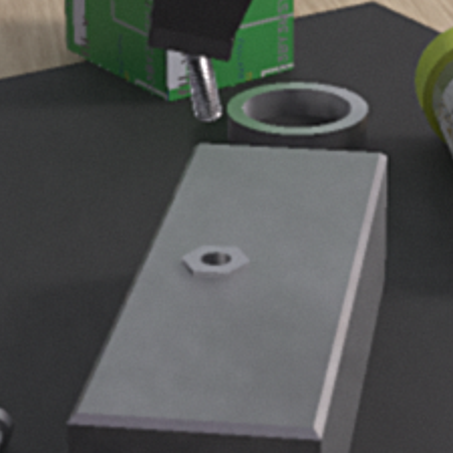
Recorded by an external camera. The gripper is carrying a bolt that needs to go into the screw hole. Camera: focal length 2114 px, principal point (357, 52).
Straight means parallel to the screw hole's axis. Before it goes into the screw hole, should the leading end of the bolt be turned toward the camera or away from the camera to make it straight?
toward

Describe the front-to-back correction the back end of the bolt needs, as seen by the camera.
Leaning away from the camera

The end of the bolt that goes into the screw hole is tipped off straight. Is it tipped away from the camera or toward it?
away

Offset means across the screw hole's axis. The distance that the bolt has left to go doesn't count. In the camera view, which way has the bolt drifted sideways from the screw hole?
To the left

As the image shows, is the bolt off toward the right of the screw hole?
No

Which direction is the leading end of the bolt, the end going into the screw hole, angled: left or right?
right

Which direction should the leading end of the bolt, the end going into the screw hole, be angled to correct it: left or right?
left

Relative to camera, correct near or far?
Near
